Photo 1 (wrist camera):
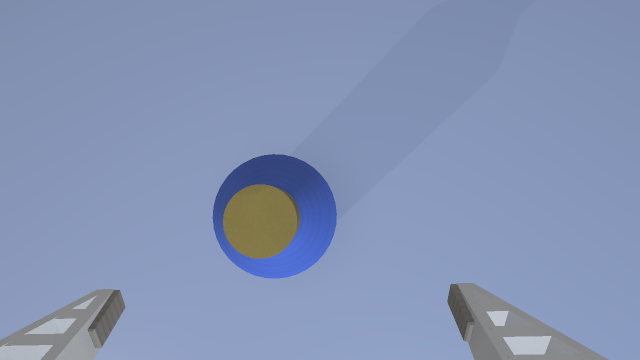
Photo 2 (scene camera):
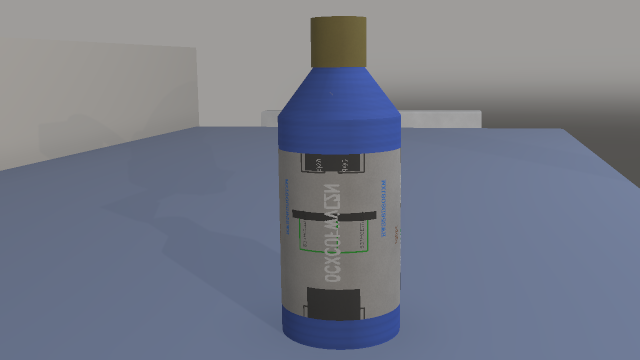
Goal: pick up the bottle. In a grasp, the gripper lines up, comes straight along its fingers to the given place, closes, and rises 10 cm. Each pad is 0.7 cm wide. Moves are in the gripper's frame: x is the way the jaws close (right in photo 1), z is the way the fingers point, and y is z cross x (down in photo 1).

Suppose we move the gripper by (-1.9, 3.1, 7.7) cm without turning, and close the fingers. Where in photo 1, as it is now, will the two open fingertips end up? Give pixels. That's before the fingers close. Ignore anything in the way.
(167, 235) and (356, 231)

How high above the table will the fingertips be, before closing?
10.7 cm

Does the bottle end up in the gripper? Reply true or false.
true

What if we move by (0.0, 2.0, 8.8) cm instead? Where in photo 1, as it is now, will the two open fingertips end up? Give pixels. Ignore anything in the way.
(207, 205) and (391, 202)

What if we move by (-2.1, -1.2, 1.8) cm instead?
(73, 230) and (372, 226)

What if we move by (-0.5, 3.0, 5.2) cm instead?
(180, 264) and (392, 260)

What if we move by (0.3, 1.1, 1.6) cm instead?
(161, 286) and (439, 282)

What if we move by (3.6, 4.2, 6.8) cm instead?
(273, 261) and (464, 257)

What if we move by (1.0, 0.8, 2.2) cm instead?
(182, 270) and (452, 265)
